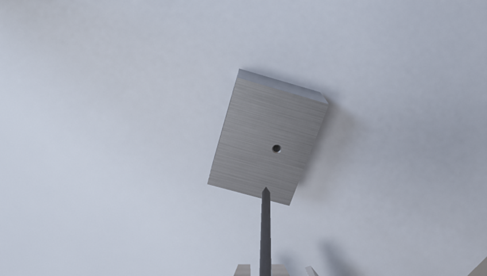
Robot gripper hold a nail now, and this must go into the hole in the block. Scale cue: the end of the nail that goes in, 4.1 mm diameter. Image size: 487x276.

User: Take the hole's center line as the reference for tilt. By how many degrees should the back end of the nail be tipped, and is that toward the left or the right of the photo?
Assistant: 2°, toward the right.
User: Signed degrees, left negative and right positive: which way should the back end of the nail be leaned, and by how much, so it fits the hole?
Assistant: +2°
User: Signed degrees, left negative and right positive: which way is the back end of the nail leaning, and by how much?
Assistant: -2°
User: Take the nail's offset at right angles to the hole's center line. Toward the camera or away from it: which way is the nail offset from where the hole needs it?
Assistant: Away
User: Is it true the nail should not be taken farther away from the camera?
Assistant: Yes
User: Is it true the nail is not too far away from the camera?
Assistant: No
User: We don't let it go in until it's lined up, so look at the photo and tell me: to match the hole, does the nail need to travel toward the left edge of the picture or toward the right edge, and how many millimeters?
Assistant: Toward the right edge, 8.3 mm
